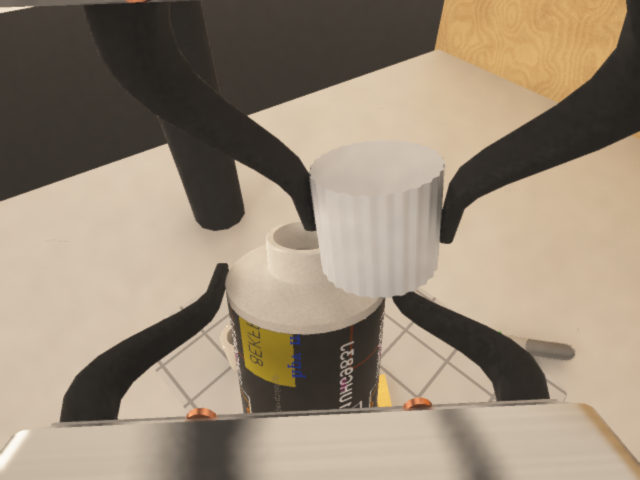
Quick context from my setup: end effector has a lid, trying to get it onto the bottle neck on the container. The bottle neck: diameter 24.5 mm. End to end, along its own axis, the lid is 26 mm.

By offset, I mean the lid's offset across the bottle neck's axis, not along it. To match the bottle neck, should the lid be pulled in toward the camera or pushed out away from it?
Pushed out
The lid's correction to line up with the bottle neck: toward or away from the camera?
Away
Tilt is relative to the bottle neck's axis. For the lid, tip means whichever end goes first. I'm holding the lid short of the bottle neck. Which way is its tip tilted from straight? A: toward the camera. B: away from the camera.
B
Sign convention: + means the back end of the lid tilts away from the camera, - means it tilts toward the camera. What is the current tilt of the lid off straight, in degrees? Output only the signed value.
-7
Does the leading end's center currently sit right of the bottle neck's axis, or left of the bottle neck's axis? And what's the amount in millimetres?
21 mm right
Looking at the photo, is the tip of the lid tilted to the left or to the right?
To the right.
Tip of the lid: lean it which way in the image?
Left
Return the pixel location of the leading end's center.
(378, 258)
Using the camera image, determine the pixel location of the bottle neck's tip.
(305, 234)
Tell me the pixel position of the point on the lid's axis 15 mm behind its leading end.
(376, 208)
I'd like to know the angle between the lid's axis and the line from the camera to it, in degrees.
53
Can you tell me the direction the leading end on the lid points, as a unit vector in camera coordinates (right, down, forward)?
[0.11, 0.82, 0.56]
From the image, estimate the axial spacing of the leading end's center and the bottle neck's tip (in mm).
3
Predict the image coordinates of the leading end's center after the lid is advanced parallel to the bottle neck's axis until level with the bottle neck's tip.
(377, 269)
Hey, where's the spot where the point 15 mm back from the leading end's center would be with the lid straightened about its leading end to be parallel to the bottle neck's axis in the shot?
(382, 205)
